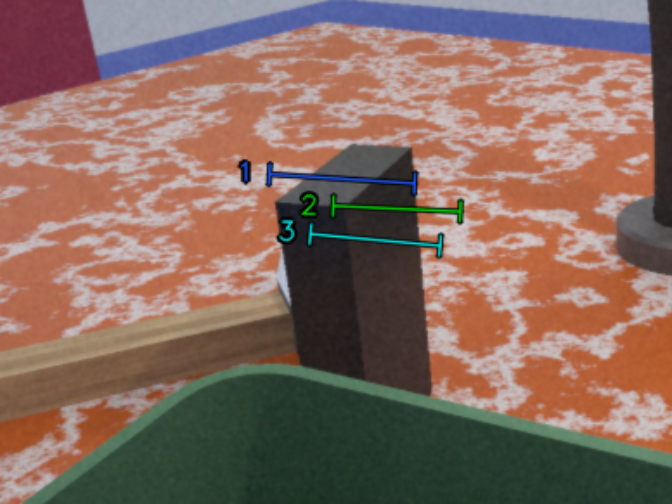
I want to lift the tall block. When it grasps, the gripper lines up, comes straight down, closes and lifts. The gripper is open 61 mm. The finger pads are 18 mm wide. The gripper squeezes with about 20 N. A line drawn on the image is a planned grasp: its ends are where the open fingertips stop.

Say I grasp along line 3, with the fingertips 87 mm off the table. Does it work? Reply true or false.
true
